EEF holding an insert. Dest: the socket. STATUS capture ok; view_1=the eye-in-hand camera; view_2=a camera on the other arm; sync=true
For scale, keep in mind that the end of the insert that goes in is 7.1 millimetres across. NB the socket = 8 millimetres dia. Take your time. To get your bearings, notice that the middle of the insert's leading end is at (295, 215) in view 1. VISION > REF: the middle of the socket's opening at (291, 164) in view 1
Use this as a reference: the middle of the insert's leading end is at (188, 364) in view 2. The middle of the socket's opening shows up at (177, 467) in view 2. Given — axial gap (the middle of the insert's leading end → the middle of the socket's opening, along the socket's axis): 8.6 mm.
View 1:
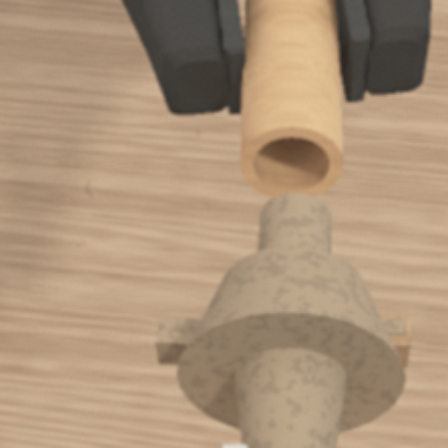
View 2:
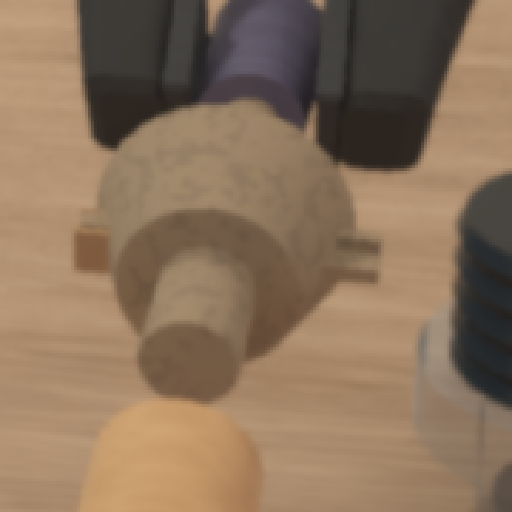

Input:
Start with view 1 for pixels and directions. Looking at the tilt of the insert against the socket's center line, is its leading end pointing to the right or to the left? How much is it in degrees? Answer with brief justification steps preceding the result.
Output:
Leading end at (295, 215)
20 mm back along its center line: (290, 388)
If it were straight, that would be at (297, 384)
The difference has a component of 6.4 px to the left
At about 11.41 px/mm, that's 6.4 / 11.41 = 0.6 mm
Its tail end leans asin(0.6 / 20) = 2° that way, so its leading end points to the right
Answer: Right, 2°

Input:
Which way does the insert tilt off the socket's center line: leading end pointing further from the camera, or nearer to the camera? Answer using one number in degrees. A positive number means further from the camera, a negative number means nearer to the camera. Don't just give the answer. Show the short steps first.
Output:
If it were straight, the insert would be seen about 48° from end-on
It's seen about 49° from end-on
Its tail end leans 49 - 48 = 1° further from the camera, so its leading end points nearer to the camera
Answer: -1
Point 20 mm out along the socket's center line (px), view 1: (292, 317)
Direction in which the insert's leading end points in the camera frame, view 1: [0.04, -0.78, 0.63]
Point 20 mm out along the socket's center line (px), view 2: (211, 289)
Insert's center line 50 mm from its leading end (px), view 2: (266, 56)
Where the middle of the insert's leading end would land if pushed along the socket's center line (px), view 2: (171, 447)
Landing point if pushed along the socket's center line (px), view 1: (295, 153)

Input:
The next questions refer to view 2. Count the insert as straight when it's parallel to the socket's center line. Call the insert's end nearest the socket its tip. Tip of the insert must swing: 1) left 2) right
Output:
2

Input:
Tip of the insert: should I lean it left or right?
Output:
Right.
